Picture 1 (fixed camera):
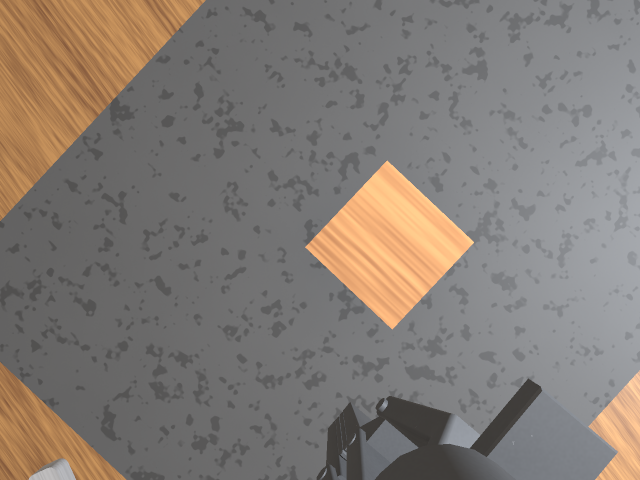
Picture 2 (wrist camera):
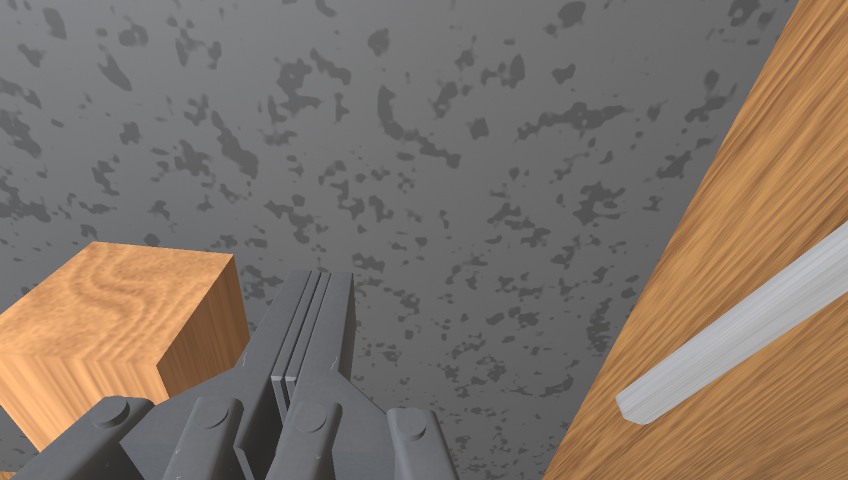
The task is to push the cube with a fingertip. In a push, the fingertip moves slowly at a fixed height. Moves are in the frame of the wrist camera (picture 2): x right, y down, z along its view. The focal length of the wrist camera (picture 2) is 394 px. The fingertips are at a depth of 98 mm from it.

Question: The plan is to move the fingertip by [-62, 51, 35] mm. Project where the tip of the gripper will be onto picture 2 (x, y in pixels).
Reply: [167, 435]

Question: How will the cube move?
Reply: It slides, and turns clockwise by about 30° (seen from above).
